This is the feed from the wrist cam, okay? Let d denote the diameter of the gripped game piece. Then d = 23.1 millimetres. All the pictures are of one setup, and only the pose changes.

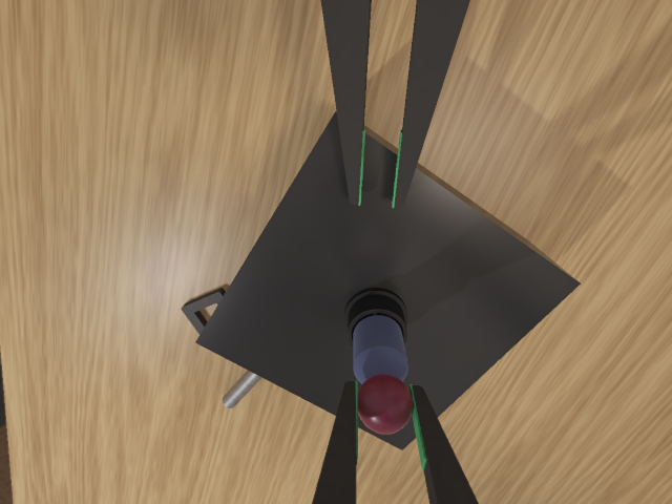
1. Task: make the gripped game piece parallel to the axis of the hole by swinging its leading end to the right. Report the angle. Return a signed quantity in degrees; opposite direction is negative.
0.0
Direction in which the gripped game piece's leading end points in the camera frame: [0.05, -0.39, 0.92]

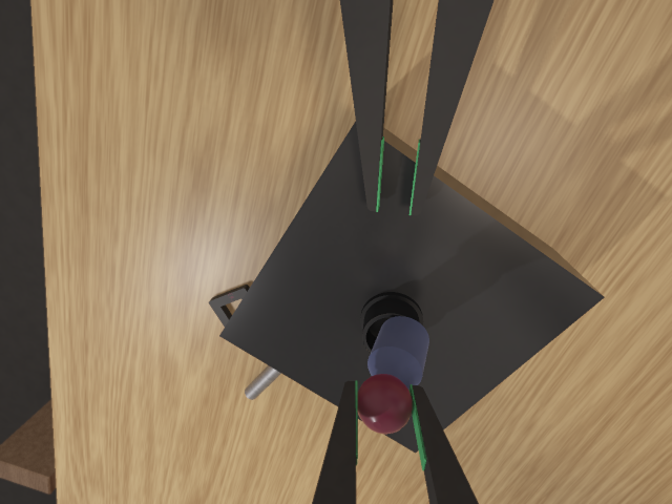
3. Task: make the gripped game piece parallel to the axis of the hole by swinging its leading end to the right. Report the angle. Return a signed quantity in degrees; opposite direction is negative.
-12.4
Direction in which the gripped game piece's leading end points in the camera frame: [0.34, -0.39, 0.85]

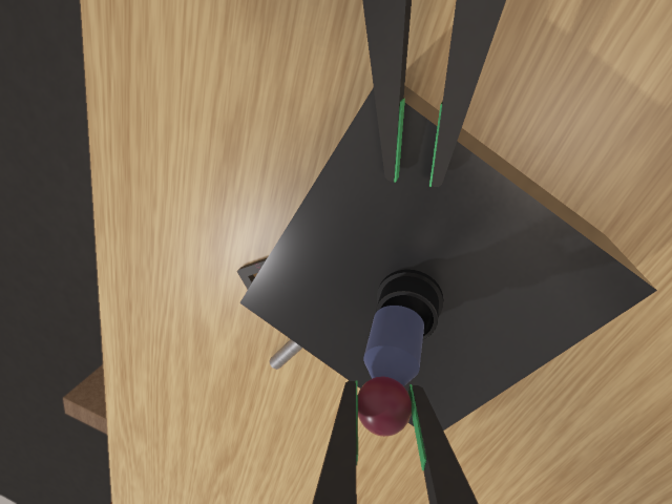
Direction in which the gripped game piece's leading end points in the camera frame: [0.27, -0.60, 0.76]

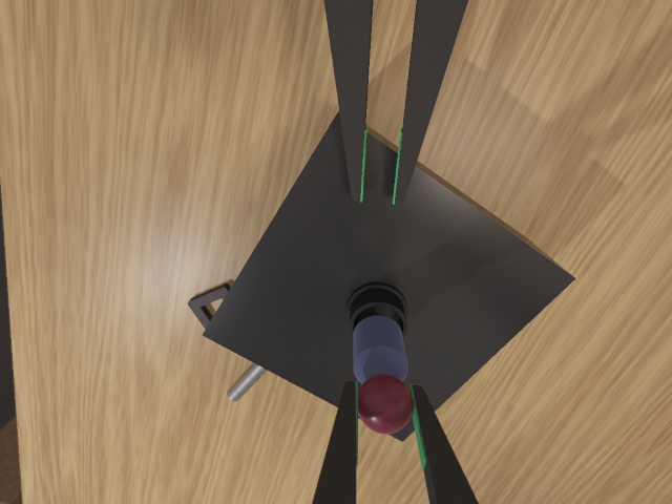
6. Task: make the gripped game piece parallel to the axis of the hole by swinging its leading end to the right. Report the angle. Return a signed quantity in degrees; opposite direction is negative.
0.4
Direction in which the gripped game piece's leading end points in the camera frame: [0.05, -0.39, 0.92]

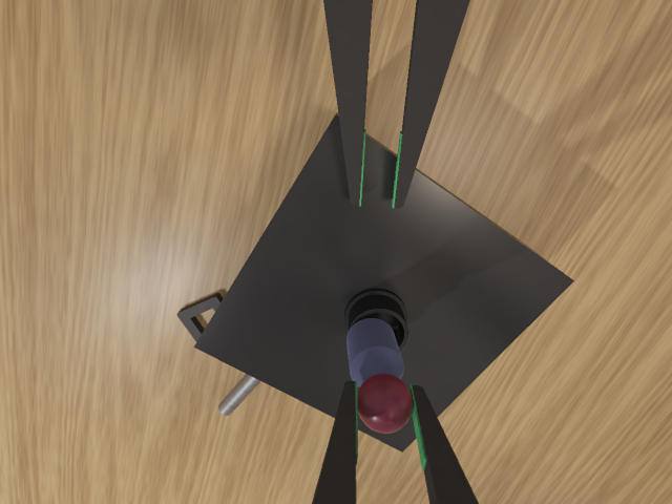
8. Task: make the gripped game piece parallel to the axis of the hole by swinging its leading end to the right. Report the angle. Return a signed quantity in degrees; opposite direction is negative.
2.9
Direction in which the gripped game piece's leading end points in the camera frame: [-0.03, -0.34, 0.94]

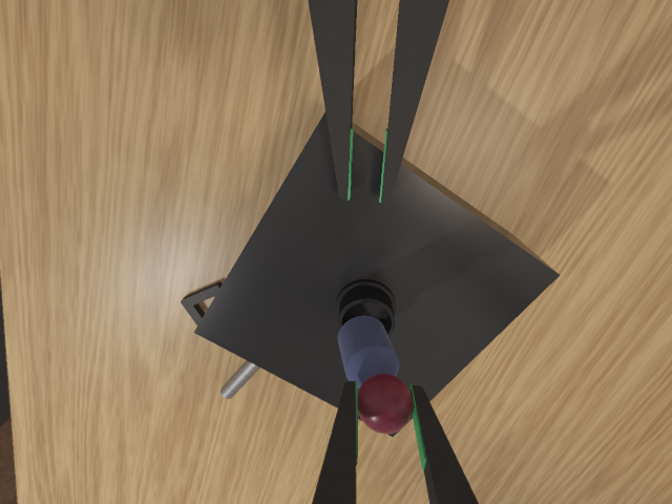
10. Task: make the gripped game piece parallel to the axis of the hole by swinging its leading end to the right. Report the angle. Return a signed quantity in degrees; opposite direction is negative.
10.5
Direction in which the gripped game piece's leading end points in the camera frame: [-0.14, -0.39, 0.91]

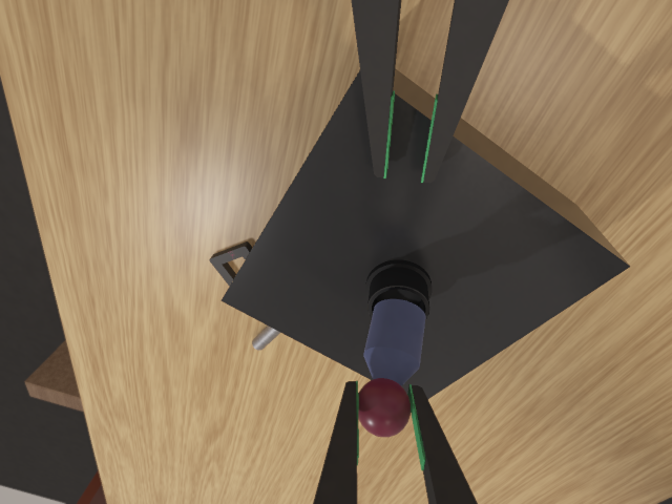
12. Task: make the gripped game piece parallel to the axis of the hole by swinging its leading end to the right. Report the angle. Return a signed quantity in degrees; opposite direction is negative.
-8.5
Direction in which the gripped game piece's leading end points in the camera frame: [0.26, -0.74, 0.62]
